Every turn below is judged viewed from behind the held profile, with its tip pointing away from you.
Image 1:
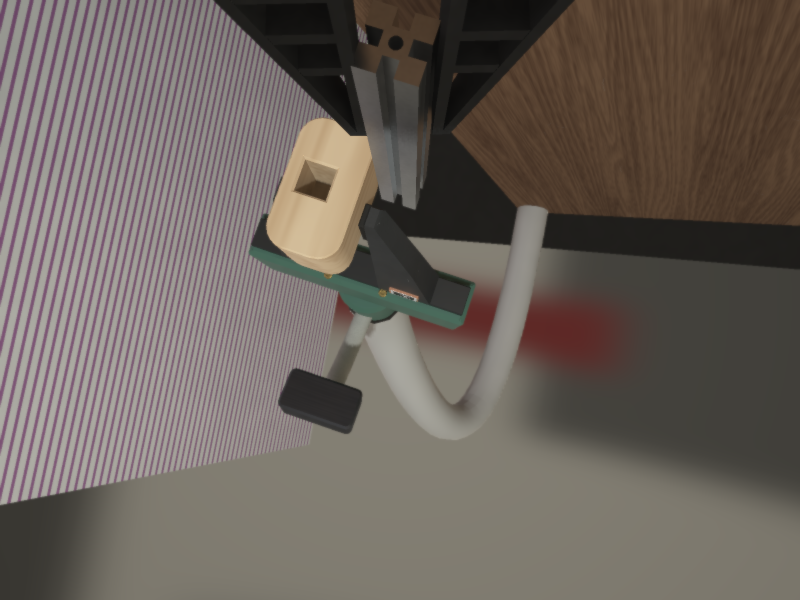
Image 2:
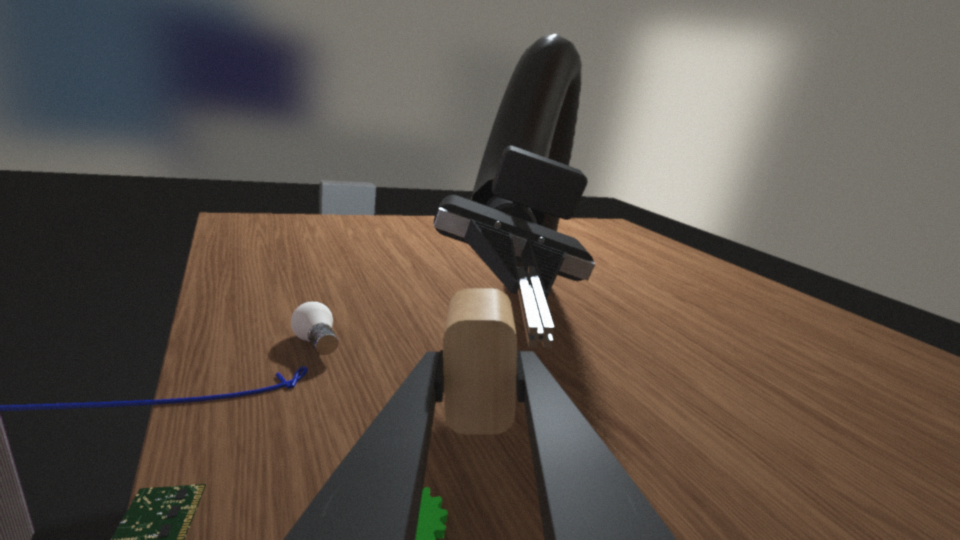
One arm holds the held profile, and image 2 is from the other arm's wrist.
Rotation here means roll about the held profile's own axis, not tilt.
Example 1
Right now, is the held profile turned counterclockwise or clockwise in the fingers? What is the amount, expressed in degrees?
Clockwise, 19 deg

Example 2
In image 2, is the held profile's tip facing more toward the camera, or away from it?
Toward
